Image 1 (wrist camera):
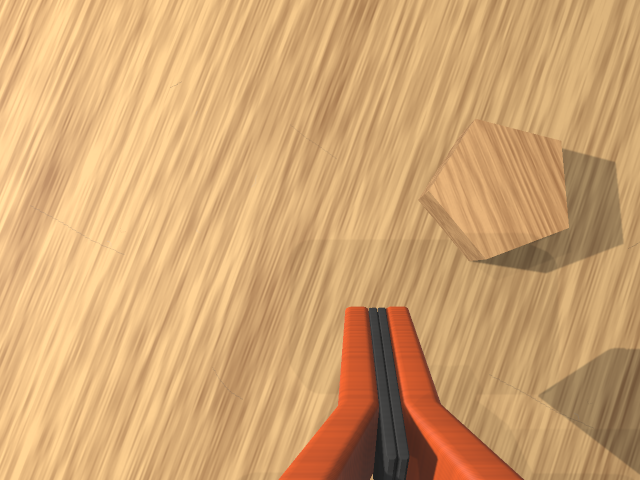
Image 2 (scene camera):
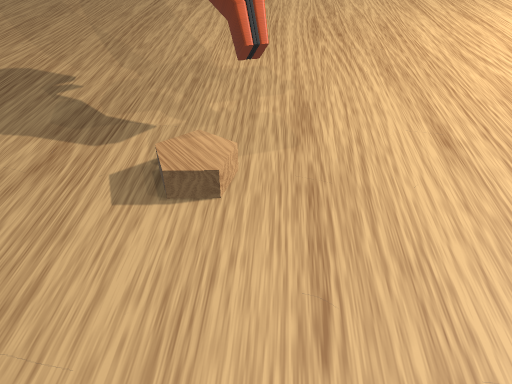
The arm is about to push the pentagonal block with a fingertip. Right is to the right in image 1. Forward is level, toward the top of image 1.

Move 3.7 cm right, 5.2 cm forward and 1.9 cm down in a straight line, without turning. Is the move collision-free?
Yes.
